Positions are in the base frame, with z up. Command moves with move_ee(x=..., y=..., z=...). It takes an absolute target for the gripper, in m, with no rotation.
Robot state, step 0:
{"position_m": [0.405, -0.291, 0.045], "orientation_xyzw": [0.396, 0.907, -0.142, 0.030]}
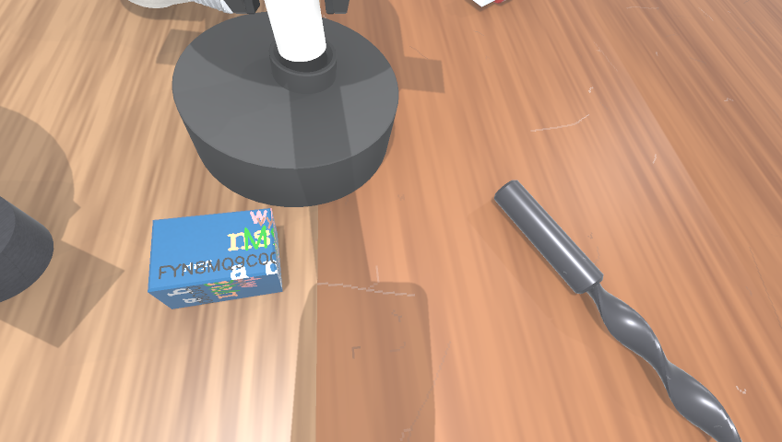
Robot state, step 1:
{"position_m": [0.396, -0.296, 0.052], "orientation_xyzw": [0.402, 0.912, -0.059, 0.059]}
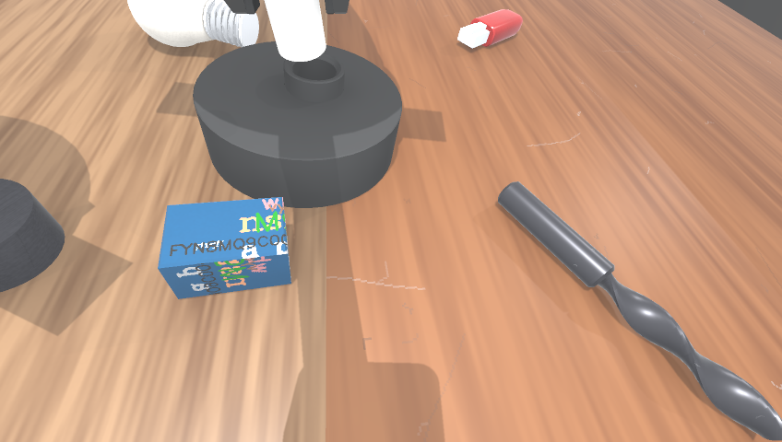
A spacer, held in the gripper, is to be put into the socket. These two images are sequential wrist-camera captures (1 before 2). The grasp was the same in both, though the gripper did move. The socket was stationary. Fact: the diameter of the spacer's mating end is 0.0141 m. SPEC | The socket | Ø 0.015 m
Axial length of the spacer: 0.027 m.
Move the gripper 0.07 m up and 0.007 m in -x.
move_ee(x=0.389, y=-0.296, z=0.122)
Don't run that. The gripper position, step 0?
[0.405, -0.291, 0.045]
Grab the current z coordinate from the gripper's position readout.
0.052
